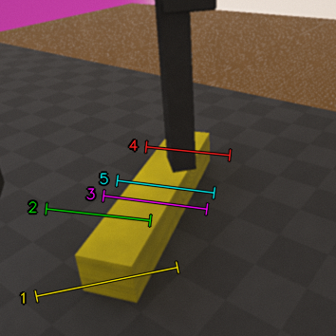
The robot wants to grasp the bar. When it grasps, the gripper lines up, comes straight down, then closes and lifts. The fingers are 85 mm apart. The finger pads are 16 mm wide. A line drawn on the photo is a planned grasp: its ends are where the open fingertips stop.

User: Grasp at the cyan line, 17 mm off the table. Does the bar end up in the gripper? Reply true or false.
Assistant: true
